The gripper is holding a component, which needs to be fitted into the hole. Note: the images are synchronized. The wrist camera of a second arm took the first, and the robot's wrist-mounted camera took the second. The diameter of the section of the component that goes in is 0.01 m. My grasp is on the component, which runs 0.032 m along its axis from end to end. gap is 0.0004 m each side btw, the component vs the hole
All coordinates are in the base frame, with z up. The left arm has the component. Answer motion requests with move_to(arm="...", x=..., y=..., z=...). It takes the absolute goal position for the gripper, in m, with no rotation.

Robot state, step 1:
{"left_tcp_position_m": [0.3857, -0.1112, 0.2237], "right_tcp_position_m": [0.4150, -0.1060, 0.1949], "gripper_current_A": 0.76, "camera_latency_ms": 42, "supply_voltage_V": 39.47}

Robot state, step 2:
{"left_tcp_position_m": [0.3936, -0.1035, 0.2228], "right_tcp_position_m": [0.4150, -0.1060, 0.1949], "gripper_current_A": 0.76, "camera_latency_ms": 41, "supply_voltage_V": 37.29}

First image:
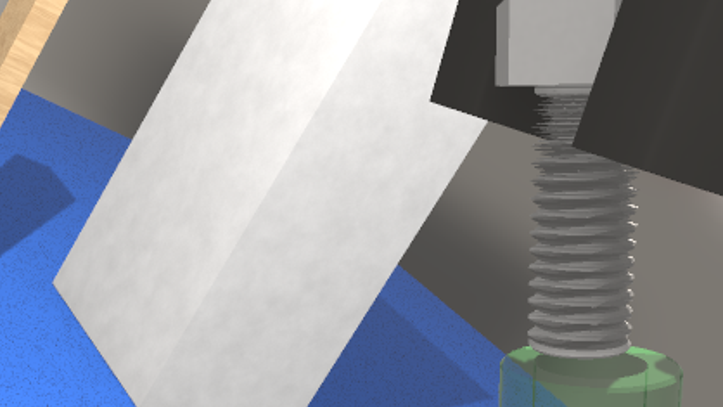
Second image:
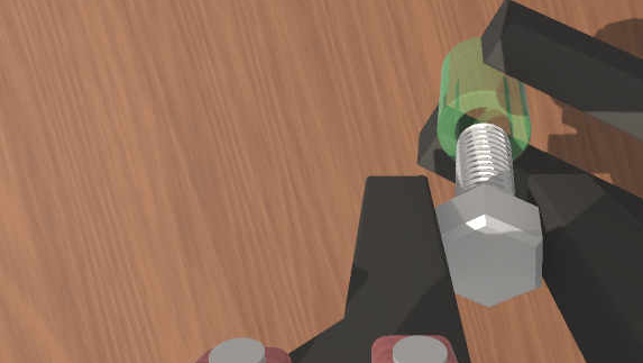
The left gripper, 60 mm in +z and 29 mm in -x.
move_to(arm="left", x=0.3646, y=-0.1035, z=0.2828)

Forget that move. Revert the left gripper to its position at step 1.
move_to(arm="left", x=0.3857, y=-0.1112, z=0.2237)
